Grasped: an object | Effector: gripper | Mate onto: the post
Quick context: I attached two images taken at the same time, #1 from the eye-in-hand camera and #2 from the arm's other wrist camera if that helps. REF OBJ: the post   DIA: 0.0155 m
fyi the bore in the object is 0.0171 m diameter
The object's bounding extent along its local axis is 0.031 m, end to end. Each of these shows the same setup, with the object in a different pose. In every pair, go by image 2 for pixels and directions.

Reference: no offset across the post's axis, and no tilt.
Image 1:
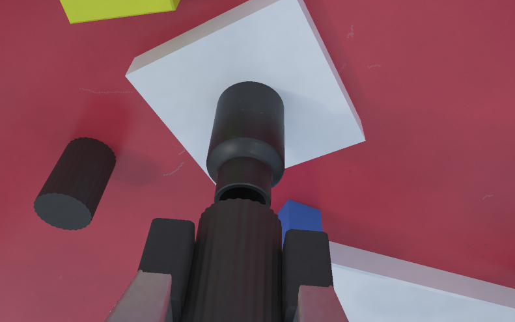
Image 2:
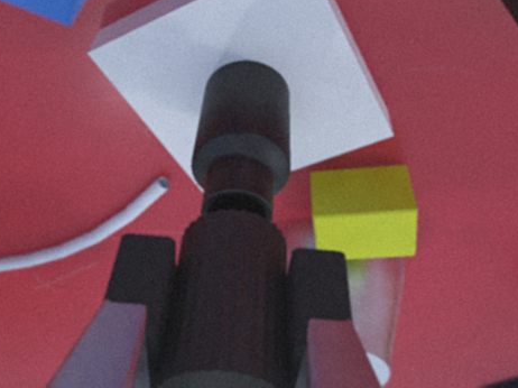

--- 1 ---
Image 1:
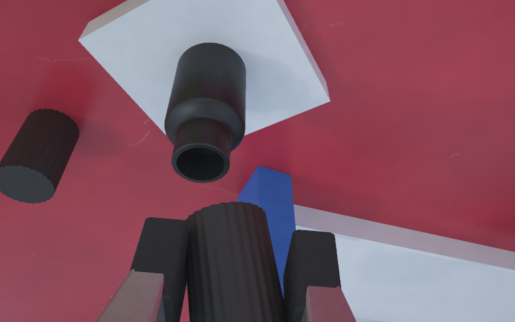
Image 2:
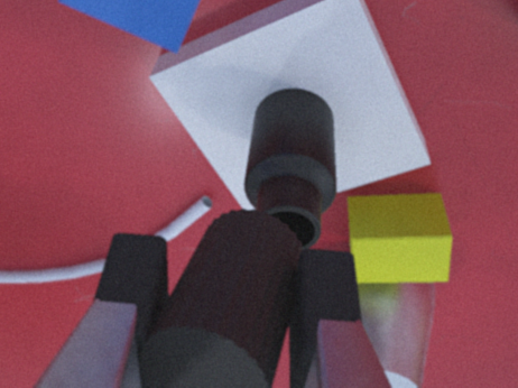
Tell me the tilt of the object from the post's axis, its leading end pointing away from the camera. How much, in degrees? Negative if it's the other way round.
10

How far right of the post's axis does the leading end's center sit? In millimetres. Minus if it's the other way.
-6.9

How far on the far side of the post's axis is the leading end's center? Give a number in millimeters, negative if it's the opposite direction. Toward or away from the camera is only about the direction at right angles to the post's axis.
-7.0

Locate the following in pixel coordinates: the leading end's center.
[253, 252]

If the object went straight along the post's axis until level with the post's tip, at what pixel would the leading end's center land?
[258, 206]

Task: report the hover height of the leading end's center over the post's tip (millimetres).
13.2 mm

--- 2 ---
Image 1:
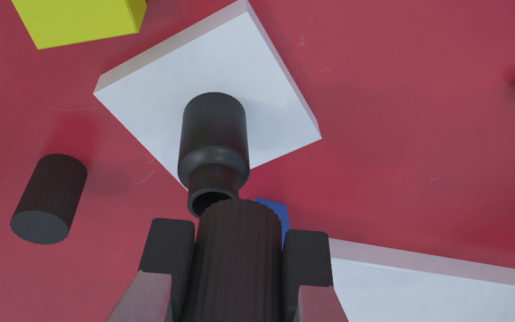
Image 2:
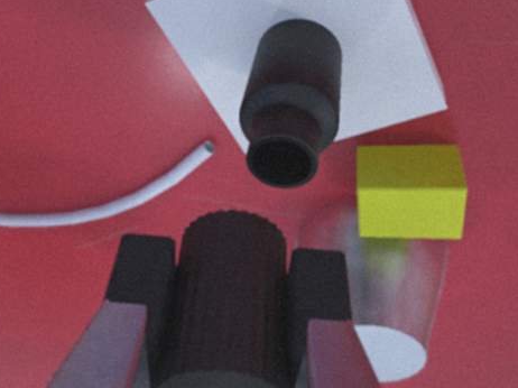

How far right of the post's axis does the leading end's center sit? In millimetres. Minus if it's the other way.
-6.4

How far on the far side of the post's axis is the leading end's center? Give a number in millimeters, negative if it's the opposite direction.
10.3

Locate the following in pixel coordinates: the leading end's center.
[234, 244]

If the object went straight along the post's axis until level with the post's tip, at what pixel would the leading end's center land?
[246, 191]

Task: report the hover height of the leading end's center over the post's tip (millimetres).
15.1 mm

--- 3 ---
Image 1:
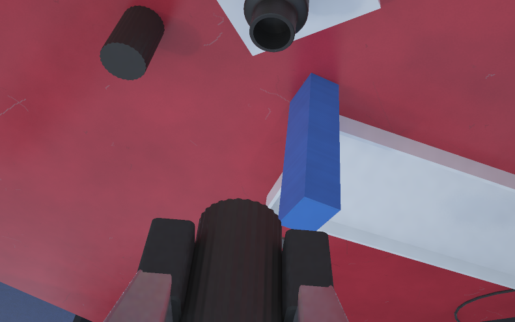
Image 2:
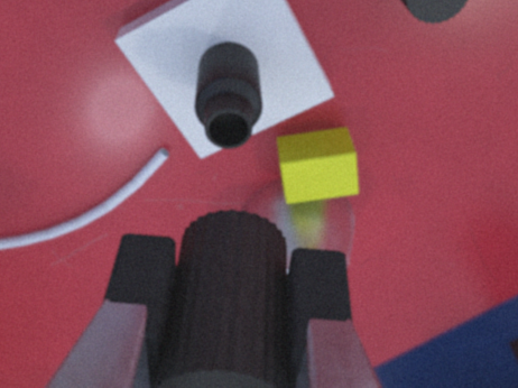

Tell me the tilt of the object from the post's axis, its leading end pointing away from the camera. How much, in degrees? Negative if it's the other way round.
-7

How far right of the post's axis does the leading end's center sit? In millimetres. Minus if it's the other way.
1.2

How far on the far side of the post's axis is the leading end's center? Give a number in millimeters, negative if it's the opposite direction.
-14.6

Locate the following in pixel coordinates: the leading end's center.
[234, 244]

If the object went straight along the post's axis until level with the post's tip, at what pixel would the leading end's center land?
[232, 89]

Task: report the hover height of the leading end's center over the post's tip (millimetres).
65.4 mm
